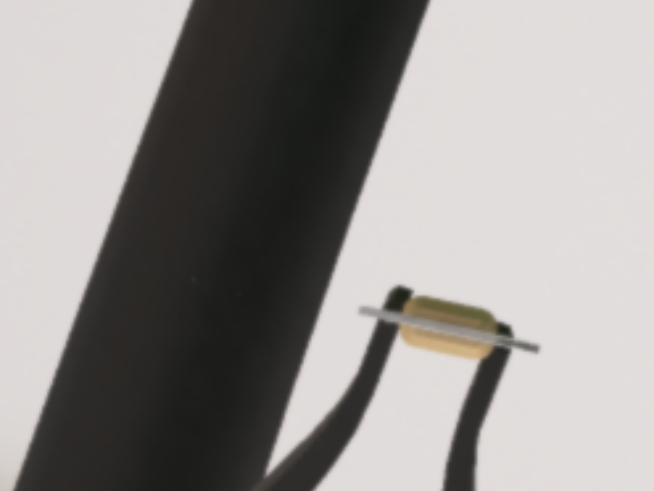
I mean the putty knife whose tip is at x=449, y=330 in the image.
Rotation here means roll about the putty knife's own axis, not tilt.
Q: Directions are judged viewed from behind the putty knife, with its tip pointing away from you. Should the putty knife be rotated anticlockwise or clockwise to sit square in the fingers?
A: Anticlockwise
